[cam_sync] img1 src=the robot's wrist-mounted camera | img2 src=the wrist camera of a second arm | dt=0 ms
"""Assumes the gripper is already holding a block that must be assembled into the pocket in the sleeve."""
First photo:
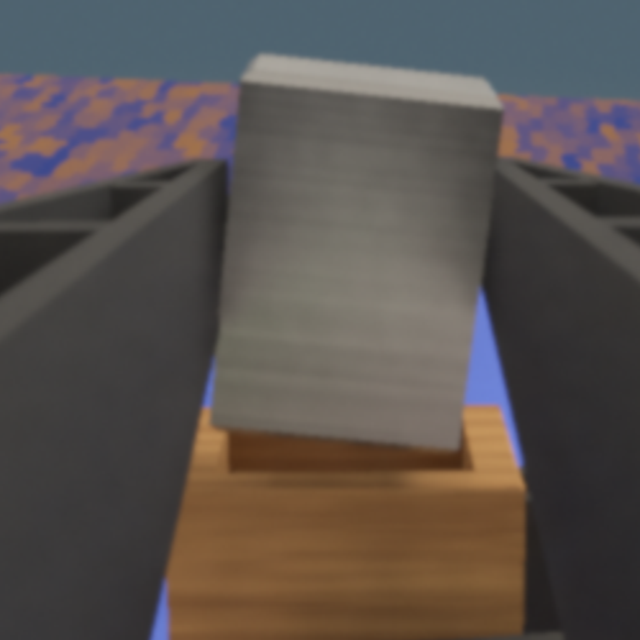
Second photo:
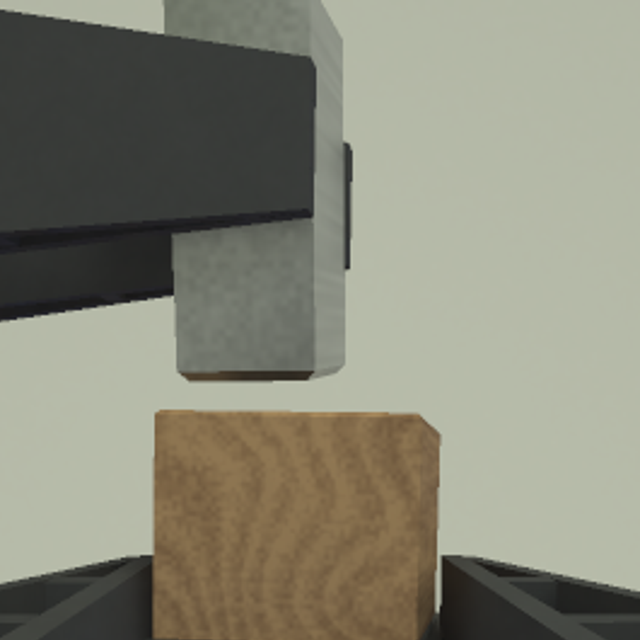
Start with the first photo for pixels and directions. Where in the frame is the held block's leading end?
(334, 420)
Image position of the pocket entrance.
(345, 443)
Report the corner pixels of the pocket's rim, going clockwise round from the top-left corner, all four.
(227, 419), (463, 417), (474, 470), (214, 473)
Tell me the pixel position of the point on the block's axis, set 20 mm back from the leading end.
(357, 216)
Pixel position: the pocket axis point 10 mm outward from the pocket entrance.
(344, 346)
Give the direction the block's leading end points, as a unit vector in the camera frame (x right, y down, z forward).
[-0.11, 0.97, 0.23]
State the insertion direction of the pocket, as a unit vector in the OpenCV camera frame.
[0.00, 0.98, 0.21]
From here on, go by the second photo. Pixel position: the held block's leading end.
(268, 377)
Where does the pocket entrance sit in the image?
(313, 421)
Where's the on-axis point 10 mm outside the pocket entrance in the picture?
(315, 313)
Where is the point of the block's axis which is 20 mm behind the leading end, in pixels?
(263, 157)
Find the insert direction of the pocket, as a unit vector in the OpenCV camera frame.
[-0.02, 0.99, 0.11]
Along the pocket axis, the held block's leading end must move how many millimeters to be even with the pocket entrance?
4 mm
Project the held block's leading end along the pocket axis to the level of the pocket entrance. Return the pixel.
(267, 421)
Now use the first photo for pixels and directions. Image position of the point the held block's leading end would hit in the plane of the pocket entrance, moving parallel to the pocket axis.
(334, 462)
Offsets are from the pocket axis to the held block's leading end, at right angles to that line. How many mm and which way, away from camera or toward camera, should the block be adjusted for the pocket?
5 mm away from the camera.
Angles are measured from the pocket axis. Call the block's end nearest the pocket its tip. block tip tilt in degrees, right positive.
-7
